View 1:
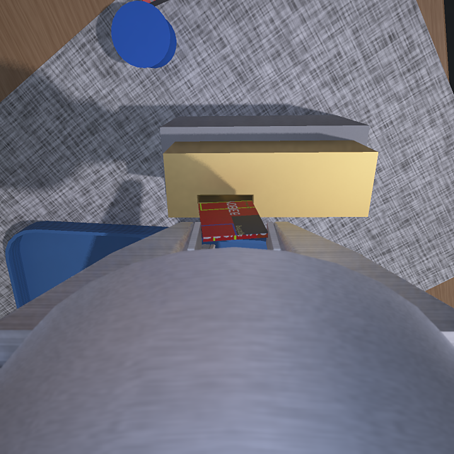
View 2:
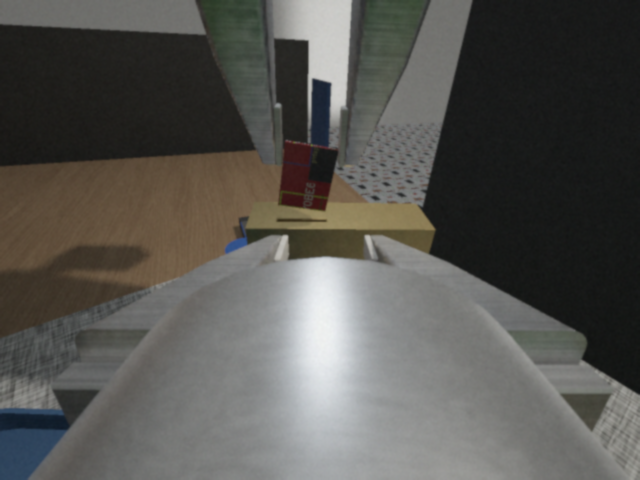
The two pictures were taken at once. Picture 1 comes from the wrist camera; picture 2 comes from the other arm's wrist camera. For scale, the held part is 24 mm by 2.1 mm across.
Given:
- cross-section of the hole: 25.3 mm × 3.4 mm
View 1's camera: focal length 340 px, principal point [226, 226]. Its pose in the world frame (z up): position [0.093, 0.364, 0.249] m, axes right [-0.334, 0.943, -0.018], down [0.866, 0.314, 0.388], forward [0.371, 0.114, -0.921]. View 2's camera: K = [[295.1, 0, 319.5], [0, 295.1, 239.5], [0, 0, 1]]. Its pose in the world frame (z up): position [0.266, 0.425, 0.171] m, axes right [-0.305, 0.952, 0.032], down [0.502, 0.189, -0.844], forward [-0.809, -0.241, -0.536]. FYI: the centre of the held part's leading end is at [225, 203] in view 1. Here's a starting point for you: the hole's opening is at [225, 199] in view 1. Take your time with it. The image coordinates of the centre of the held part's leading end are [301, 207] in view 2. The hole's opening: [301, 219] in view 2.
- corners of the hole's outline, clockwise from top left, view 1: [198, 195], [252, 195], [252, 202], [198, 202]
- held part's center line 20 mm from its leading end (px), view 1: [231, 223]
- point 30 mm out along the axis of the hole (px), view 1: [223, 223]
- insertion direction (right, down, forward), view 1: [0.02, -0.39, 0.92]
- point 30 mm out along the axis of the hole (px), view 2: [301, 162]
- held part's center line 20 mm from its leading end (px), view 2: [308, 170]
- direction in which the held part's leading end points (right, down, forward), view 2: [-0.18, 0.80, 0.57]
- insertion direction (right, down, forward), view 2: [-0.03, 0.84, 0.54]
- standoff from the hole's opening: 7.0 mm
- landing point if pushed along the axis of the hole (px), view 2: [301, 219]
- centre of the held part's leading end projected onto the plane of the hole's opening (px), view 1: [225, 199]
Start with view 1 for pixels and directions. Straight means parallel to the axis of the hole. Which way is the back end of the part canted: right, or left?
It's canted right.
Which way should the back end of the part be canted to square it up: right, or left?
It should be canted left.
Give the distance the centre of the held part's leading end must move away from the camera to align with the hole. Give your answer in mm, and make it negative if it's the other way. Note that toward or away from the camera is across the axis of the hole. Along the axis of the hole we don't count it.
0.0
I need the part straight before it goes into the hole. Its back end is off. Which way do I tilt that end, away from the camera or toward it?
Toward the camera.
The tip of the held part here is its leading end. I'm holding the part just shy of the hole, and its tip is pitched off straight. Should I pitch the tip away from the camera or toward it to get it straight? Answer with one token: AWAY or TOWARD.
AWAY
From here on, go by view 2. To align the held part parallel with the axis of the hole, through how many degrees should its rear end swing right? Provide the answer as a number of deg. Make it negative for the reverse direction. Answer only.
-8.2
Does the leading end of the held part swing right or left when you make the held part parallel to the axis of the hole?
right
